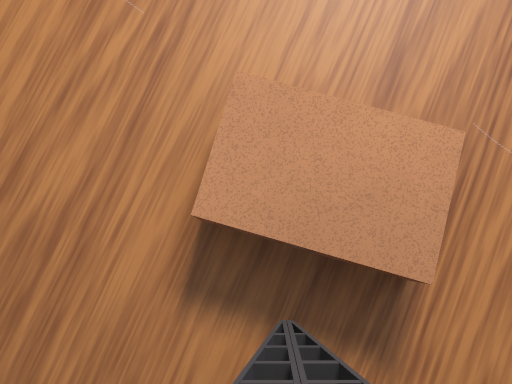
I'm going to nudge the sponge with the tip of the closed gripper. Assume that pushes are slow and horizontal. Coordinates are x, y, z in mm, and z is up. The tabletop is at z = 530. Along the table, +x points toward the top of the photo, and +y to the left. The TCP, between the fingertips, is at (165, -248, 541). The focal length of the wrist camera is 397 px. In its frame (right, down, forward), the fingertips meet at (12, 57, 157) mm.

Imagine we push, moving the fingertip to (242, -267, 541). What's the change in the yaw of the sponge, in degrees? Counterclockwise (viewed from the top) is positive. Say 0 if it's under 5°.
0

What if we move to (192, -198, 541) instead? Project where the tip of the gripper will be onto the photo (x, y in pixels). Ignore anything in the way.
(162, 267)
